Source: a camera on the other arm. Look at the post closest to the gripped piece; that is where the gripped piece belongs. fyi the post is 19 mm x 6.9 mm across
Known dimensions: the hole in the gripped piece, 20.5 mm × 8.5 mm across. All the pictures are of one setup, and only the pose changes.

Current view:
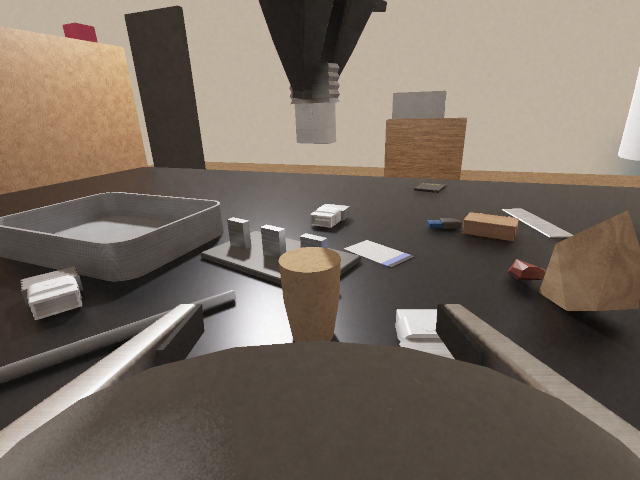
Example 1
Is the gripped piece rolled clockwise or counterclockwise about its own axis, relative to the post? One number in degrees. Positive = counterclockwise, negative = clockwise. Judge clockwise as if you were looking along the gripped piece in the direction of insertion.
0
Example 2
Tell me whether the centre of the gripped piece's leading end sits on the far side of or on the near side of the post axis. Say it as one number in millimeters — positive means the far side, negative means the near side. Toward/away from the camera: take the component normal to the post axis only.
3
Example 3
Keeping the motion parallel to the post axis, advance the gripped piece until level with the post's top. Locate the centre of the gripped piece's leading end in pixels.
[319, 235]

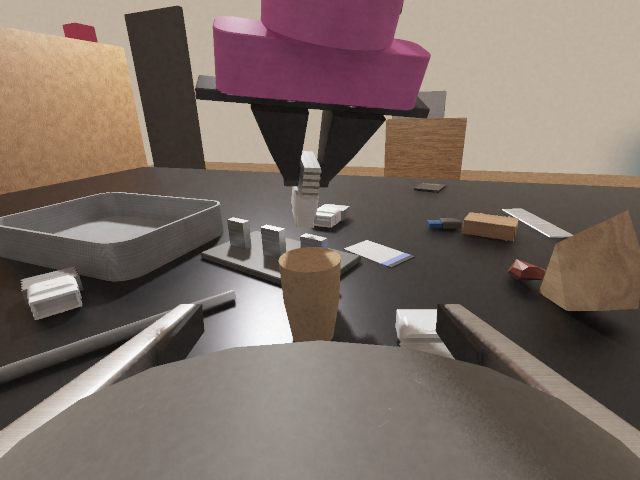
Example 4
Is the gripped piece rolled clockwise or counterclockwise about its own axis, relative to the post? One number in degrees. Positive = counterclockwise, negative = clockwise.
-43
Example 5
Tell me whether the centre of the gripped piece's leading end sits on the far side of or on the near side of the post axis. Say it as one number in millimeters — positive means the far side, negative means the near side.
7
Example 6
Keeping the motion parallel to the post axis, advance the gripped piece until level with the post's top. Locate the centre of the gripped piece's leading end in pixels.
[303, 234]

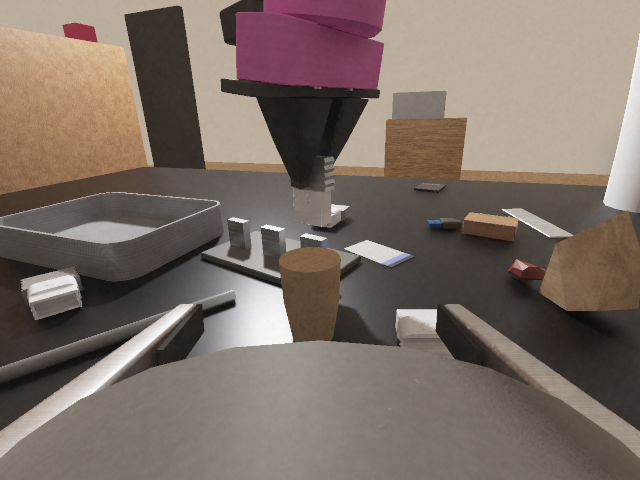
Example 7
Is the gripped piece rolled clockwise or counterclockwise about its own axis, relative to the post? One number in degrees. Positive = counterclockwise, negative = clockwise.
0
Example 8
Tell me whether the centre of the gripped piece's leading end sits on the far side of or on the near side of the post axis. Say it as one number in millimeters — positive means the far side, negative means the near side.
0
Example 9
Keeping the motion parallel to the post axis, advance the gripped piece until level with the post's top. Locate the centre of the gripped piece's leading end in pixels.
[313, 237]

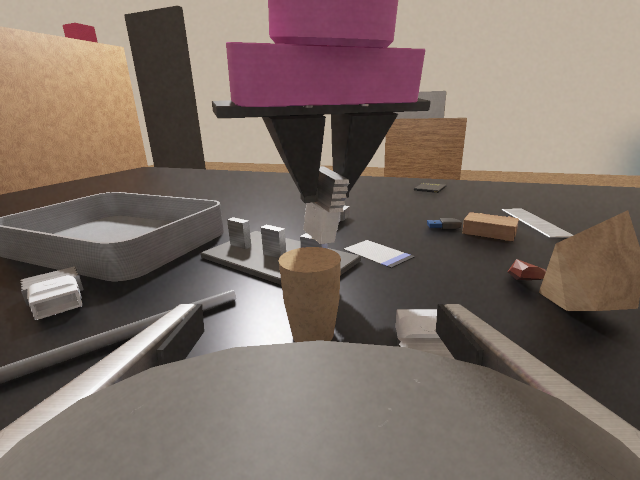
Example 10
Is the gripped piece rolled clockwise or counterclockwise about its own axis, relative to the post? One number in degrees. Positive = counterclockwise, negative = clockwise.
-23
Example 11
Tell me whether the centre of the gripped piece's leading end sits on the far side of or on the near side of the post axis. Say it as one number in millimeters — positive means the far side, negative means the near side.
-5
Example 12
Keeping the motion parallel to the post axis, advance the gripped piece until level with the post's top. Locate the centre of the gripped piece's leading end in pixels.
[318, 239]

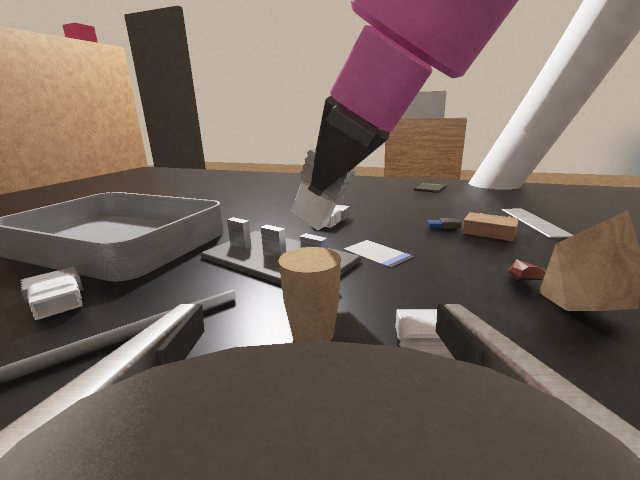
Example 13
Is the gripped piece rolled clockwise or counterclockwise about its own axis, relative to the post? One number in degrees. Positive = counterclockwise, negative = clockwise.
3
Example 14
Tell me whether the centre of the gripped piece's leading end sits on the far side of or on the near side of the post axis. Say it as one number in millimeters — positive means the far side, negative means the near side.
-5
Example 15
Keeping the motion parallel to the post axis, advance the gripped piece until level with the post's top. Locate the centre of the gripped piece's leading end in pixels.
[309, 239]

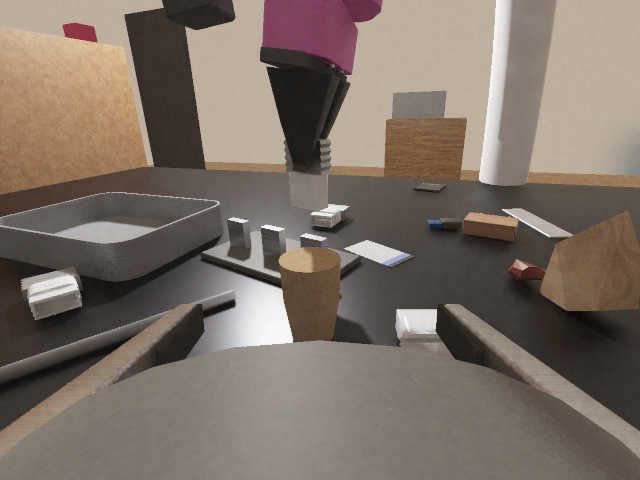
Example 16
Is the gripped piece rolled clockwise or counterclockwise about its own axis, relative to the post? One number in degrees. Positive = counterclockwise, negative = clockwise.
-2
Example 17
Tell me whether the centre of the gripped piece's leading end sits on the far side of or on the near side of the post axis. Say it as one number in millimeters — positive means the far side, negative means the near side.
-1
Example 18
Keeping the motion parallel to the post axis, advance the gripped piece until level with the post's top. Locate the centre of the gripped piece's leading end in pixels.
[310, 237]

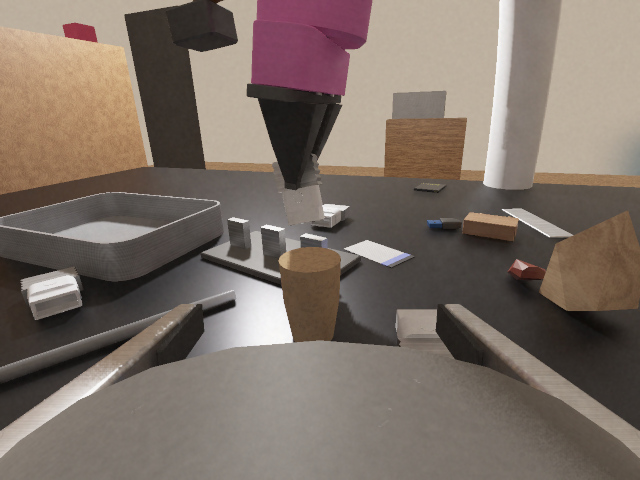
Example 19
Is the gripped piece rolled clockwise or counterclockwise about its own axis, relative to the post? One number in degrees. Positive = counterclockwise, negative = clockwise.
20
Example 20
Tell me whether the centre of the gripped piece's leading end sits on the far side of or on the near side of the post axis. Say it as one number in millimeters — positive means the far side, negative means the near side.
3
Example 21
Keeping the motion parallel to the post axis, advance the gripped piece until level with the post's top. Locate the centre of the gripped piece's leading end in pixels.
[307, 235]

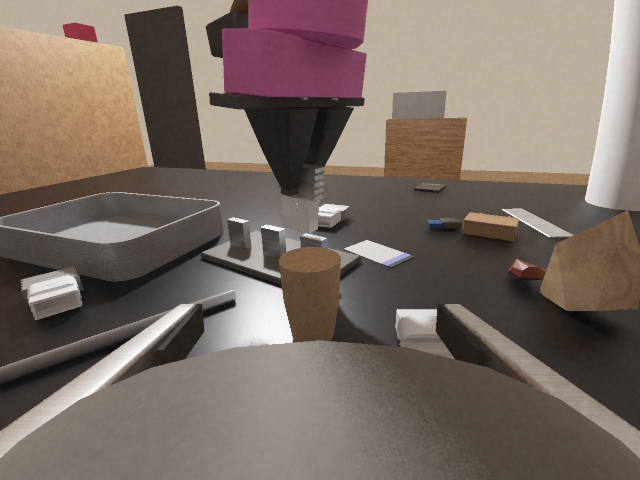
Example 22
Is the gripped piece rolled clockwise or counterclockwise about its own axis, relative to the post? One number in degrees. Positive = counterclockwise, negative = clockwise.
2
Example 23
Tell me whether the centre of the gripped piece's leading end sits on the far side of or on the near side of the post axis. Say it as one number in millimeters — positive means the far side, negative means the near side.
6
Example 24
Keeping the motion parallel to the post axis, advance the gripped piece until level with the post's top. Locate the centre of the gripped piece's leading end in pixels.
[300, 234]
